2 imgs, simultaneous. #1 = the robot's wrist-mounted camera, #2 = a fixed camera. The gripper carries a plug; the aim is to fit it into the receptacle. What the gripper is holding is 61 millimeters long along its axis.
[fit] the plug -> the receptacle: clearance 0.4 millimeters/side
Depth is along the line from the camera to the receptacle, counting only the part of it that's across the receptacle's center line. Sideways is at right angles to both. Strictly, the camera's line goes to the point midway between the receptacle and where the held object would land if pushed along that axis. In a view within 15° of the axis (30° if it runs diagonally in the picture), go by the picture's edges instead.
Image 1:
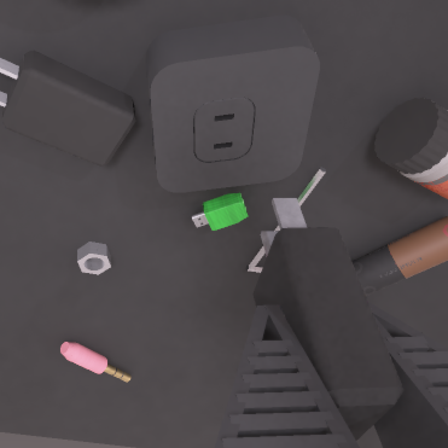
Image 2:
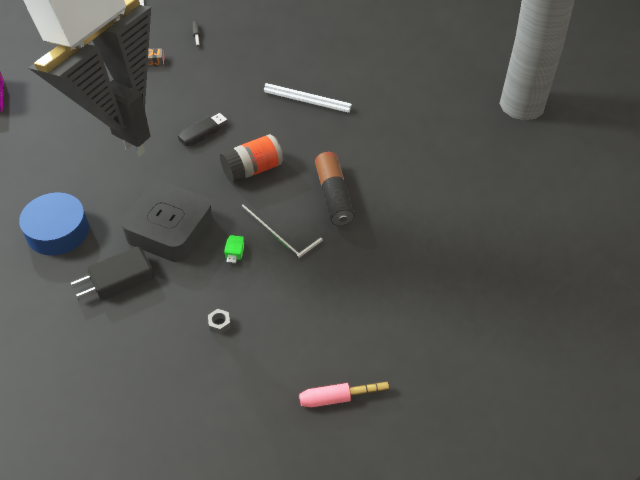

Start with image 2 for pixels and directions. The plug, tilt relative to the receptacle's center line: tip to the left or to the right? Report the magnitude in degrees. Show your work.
Tip at (135, 151)
50 mm back along its center line: (122, 101)
If it were straight, that would be at (122, 101)
The difference has a component of 0.0 px to the left
At about 1.43 px/mm, that's 0.0 / 1.43 = 0.0 mm
Its tail end leans asin(0.0 / 50) = 0° that way
=> 0°
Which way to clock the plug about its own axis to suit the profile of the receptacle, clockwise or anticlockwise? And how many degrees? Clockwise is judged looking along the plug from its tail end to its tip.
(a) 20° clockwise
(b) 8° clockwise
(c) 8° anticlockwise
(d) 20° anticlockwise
c
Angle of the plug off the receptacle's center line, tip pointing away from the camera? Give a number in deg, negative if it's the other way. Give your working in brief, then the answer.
If it were straight, the plug would be seen about 46° from end-on
It's seen about 46° from end-on
Its tail end leans 46 - 46 = 0°
=> 0
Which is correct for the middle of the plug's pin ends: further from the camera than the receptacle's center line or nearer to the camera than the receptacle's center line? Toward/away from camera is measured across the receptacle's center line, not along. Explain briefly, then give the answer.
Image 2: tip at (135, 151), receptacle at (165, 215)
Image 1: tip at (277, 216), receptacle at (223, 131)
Let g be the gap along the axis, d the offset away from image 2's camera, and s the offset to the right in image 2
s ≈ -11.7 mm
In image 2 it looks 53.1 mm out along the axis: 0.66 g + 0.75 d + 0.01 s = 53.1
In image 1 it looks 26.0 mm out along the axis: 0.62 g - 0.36 d + 0.69 s = 26.0
Solving: g = 63.6 mm, d = 15.0 mm
=> Further
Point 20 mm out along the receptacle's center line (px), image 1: (232, 166)
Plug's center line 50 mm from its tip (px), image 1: (329, 380)
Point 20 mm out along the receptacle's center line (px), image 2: (162, 199)
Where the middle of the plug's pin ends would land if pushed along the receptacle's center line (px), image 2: (148, 205)
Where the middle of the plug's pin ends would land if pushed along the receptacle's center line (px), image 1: (235, 85)
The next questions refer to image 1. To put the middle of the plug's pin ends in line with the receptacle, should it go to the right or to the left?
Left
